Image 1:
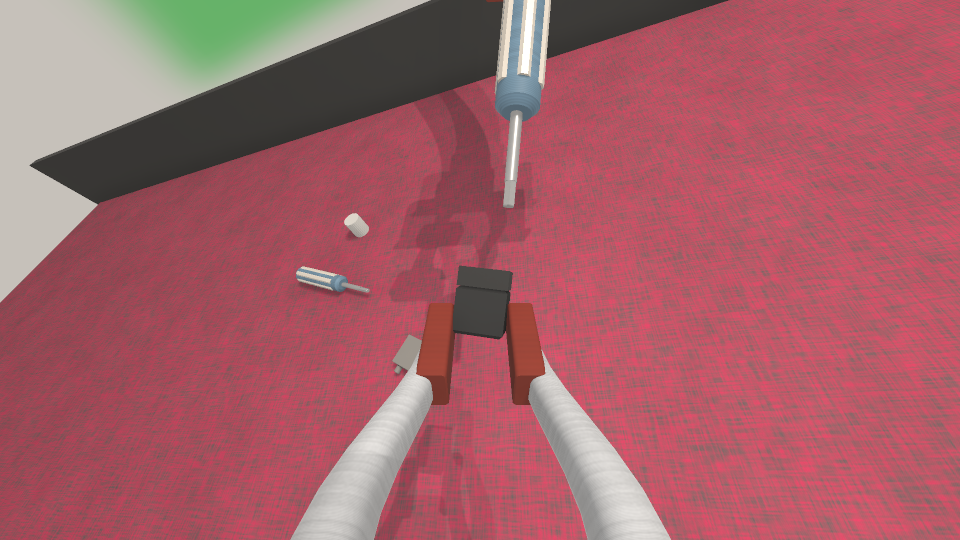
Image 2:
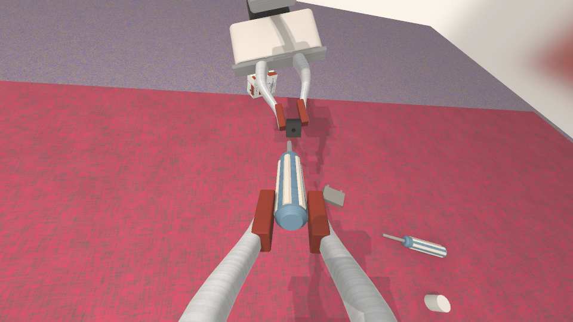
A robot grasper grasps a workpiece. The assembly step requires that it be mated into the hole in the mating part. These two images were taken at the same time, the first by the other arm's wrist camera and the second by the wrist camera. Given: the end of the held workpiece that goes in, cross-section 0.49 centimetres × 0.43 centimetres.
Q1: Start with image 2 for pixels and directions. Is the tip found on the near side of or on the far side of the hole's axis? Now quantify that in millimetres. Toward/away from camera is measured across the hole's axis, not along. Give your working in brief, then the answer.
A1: Image 2: tip at (289, 142), hole at (293, 130)
Image 1: tip at (508, 206), hole at (487, 269)
Let g be the gap along the axis, d the offset away from image 2's camera, and s the offset to the right in image 2
s ≈ -4.1 mm
In image 2 it looks 12.8 mm out along the axis: 0.27 g + 0.96 d + 0.03 s = 12.8
In image 1 it looks 25.5 mm out along the axis: 1.0 g - 0.03 d - 0.01 s = 25.5
Solving: g = 25.6 mm, d = 6.2 mm
Answer: 6.2 mm to the far side
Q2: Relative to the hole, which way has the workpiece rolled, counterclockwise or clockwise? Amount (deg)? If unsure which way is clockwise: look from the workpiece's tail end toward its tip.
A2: Hard to tell from this view: somewhere between 51° clockwise and 6° counterclockwise. A closer look or another angle would help.
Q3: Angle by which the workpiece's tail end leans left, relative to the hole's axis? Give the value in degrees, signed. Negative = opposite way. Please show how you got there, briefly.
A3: Tip at (289, 142)
50 mm back along its center line: (289, 165)
If it were straight, that would be at (287, 162)
The difference has a component of 2.2 px right
At about 1.2 px/mm, that's 2.2 / 1.2 = 1.8 mm
Its tail end leans asin(1.8 / 50) = 2° that way, so its tip points left
Answer: -2
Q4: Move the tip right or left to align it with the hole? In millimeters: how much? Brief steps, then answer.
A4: Tip at (289, 142), hole at (293, 130)
Gap along the axis ≈ 25.7 mm
Pushed straight in, it lands at (289, 135)
Its miss has a component of 3.5 px left
Scale that way ≈ 0.84 px/mm
Offset = 3.5 / 0.84 = 4.2 mm
Answer: 4.2 mm right
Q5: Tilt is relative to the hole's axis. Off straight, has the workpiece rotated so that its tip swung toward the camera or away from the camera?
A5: Toward the camera
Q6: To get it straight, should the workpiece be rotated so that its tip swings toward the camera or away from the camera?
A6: Away from the camera
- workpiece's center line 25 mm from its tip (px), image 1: (513, 145)
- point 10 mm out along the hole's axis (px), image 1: (490, 243)
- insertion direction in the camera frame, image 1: [-0.12, 0.99, -0.02]
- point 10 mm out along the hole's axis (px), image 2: (293, 132)
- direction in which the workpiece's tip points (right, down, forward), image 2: [0.00, -0.48, 0.88]
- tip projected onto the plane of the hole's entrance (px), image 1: (500, 271)
